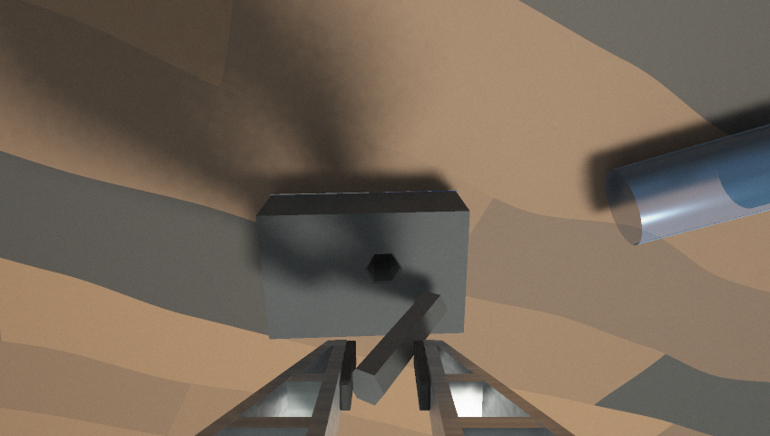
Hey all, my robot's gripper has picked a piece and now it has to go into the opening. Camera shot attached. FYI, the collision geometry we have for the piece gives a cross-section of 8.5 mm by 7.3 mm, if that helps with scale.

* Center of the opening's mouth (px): (383, 268)
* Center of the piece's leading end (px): (432, 305)
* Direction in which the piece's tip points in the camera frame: [0.48, -0.33, 0.81]
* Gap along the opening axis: 5.0 mm
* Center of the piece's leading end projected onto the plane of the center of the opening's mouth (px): (429, 296)
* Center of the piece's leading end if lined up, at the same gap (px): (384, 277)

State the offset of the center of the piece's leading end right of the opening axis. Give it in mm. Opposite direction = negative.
10.6

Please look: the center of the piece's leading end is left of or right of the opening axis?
Right

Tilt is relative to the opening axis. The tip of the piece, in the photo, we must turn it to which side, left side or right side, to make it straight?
left

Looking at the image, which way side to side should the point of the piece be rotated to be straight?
Left

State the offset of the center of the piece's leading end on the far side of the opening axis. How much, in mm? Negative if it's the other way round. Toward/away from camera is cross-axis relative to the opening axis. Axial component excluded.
10.3

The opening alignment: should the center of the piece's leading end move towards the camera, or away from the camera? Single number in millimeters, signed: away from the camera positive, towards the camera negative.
-10.3
